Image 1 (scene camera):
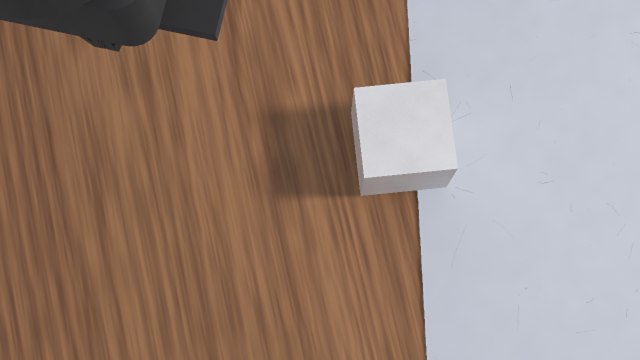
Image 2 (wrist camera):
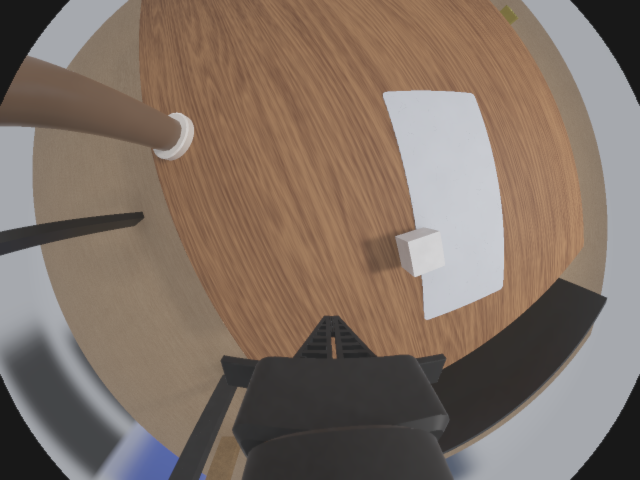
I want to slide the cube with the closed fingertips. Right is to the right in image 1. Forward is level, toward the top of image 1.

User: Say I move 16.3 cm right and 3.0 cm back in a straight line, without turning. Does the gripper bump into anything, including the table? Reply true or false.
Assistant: false
